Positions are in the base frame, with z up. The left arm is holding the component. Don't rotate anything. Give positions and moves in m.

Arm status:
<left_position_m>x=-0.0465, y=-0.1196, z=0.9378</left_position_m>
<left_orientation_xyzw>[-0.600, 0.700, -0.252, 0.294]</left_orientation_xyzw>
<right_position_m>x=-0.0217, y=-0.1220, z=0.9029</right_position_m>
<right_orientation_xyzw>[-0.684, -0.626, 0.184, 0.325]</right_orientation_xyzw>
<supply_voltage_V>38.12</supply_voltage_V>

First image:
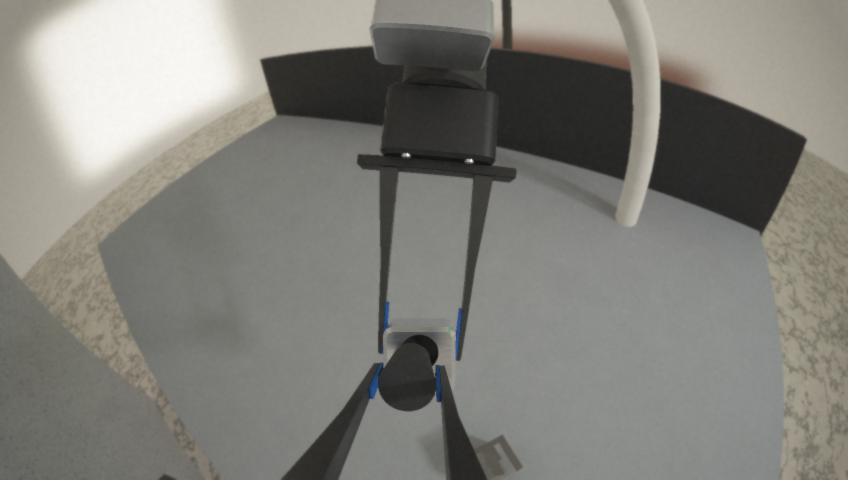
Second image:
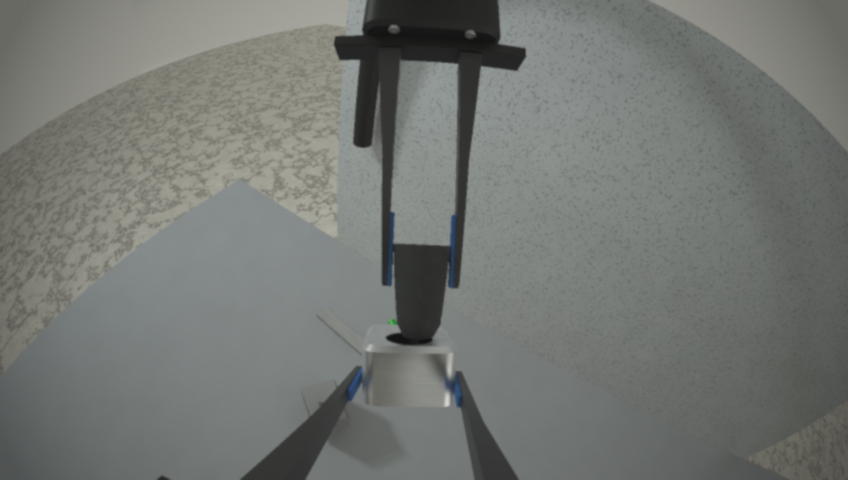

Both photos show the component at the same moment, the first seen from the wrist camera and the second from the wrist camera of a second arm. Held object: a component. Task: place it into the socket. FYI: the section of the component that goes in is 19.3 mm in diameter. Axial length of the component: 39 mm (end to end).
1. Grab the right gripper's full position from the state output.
x=-0.0217, y=-0.1220, z=0.9029
